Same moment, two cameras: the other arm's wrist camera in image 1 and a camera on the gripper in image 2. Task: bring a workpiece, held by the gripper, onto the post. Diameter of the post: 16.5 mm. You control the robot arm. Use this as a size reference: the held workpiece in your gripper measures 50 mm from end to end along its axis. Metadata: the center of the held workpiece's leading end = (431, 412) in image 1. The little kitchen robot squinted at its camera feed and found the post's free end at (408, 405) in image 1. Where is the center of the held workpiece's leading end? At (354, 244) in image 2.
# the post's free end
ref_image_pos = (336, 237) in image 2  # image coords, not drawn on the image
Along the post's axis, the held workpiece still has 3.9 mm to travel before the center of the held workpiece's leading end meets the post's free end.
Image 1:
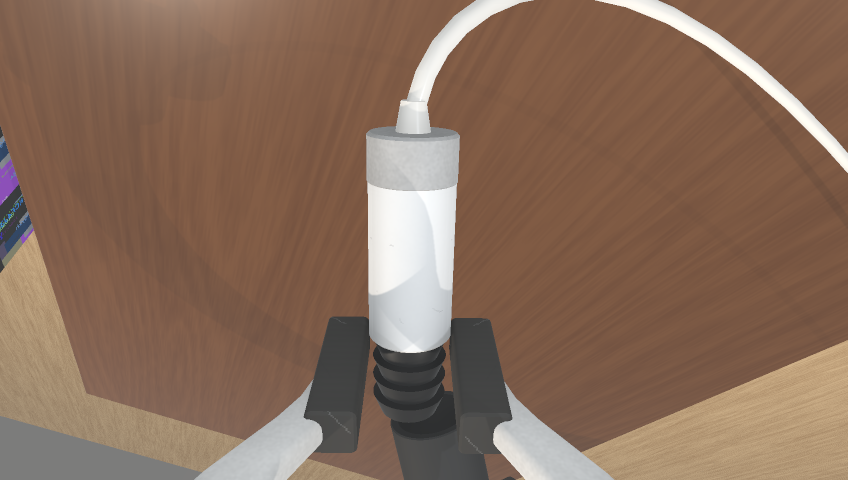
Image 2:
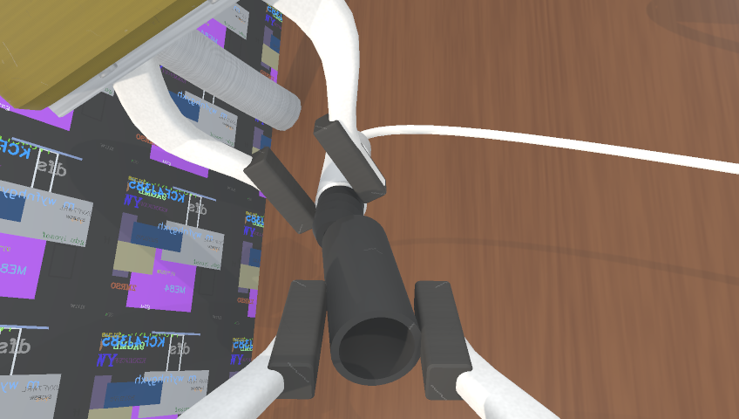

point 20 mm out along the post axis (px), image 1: (407, 475)
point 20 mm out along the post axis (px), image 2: (329, 279)
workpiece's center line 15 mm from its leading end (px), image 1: (443, 466)
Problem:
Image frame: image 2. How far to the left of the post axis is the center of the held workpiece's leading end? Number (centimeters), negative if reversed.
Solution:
-0.6
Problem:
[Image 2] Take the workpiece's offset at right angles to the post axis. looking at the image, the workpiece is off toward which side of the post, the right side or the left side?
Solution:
the right side
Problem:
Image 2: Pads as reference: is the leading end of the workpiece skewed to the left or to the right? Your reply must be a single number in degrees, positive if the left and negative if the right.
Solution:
7.5
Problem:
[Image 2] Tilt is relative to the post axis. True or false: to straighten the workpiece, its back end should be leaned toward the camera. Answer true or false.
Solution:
false
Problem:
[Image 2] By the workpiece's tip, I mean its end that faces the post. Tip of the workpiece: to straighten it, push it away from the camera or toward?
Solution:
Toward
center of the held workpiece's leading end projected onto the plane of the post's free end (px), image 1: (432, 399)
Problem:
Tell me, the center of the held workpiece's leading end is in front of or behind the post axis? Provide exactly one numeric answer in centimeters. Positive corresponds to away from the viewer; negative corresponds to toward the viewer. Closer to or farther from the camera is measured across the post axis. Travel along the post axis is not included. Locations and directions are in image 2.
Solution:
-0.1
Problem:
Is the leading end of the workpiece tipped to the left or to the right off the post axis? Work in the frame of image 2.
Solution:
left
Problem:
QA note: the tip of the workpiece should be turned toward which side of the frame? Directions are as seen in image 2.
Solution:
Right
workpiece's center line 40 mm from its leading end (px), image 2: (371, 322)
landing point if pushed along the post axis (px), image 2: (355, 236)
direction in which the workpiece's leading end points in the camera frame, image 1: [-0.20, -0.95, -0.24]
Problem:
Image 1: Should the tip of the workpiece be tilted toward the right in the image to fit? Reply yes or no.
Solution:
yes
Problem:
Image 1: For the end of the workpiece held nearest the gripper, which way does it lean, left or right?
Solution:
right
